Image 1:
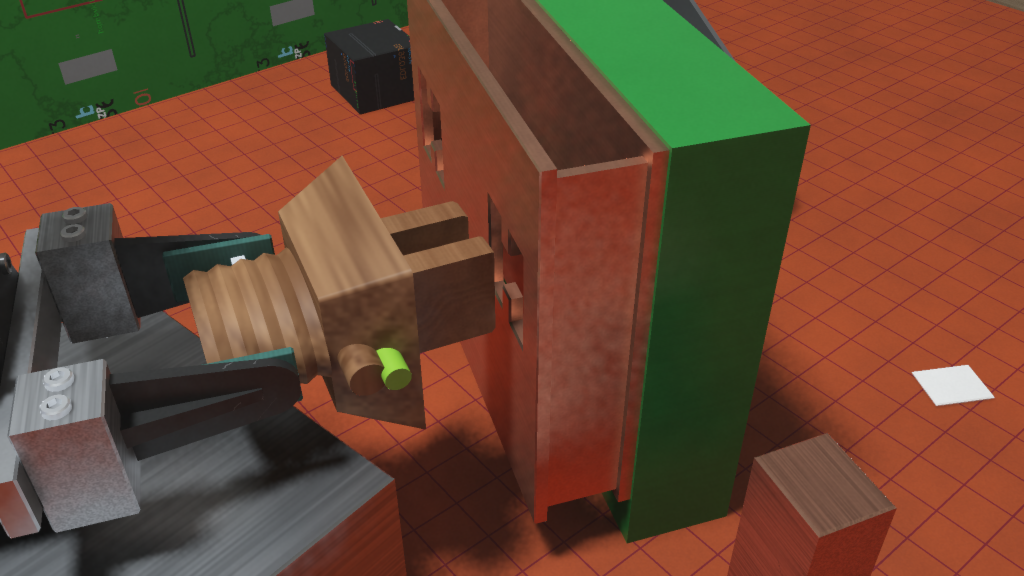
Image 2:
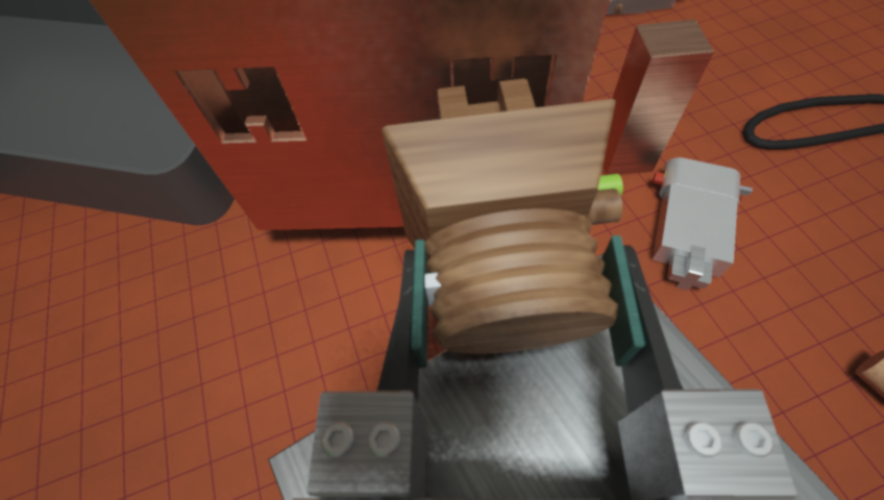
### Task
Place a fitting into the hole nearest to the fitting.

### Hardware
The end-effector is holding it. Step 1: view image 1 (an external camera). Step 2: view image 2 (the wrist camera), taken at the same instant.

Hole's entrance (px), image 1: (505, 271)
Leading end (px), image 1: (476, 265)
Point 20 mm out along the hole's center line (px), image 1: (428, 286)
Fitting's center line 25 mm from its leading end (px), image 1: (383, 289)
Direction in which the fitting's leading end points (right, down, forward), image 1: [0.91, -0.25, 0.32]
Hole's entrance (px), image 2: (500, 98)
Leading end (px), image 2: (480, 115)
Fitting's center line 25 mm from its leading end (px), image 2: (494, 179)
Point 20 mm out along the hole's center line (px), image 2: (504, 147)
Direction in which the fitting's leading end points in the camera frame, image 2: [-0.11, -0.85, 0.51]
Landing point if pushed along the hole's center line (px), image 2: (480, 102)
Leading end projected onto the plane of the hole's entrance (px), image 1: (498, 261)
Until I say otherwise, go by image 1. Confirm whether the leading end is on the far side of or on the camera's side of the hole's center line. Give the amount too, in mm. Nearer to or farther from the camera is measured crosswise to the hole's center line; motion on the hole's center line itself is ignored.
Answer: 6 mm to the far side
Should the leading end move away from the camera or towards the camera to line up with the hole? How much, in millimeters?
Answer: 6 mm towards
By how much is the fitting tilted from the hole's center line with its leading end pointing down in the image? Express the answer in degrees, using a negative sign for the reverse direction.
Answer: -4
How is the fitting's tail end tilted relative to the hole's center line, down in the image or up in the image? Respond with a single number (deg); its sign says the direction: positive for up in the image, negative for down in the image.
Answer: -4
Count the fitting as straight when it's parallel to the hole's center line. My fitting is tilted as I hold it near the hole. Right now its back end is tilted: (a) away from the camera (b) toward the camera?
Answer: b
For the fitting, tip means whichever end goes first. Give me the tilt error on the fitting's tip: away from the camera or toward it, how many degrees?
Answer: Away from the camera, 5°
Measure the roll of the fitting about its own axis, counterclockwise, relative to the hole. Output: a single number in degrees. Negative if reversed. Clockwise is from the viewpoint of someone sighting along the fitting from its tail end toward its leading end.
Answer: 0
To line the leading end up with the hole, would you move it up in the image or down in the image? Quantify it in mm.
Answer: 3 mm down
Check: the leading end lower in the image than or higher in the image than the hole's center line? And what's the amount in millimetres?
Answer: 3 mm higher
